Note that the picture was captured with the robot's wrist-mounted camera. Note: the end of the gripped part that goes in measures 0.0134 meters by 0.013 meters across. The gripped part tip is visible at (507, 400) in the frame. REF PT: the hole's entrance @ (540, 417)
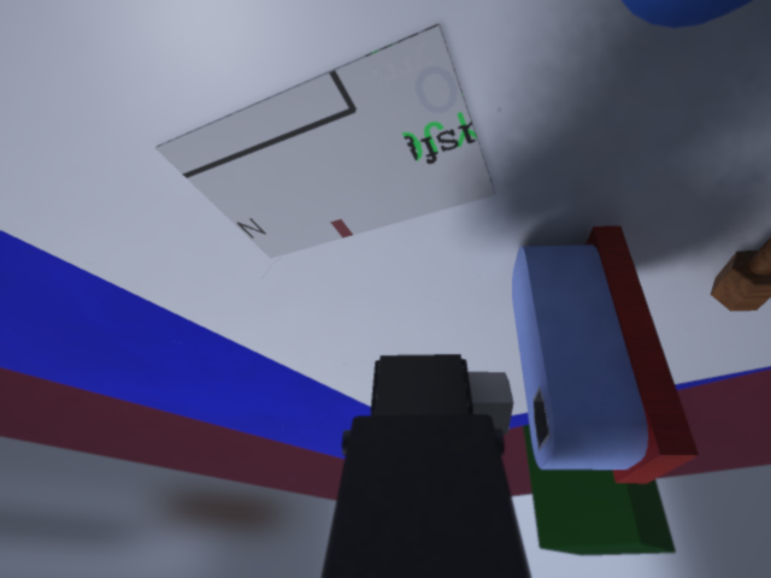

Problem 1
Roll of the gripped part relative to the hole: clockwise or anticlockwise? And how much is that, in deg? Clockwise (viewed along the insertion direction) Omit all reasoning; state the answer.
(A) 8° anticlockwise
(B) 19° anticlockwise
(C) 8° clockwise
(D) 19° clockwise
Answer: B
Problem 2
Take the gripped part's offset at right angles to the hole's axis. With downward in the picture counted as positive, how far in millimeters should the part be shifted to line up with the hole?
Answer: +5 mm
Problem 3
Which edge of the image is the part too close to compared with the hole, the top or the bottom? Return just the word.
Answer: top
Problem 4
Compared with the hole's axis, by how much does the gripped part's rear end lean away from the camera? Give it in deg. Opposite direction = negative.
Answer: -1
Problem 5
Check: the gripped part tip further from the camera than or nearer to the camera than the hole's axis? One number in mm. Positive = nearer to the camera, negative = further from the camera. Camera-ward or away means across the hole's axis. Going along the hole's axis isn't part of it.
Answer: 8
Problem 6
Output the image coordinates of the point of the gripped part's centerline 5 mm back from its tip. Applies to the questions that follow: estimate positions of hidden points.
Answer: (489, 400)
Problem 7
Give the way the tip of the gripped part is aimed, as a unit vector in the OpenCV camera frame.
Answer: [1.00, 0.00, -0.05]
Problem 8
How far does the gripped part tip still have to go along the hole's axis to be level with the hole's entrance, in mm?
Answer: 11 mm
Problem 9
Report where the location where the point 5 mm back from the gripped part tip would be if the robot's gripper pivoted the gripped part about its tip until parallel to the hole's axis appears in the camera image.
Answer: (489, 400)
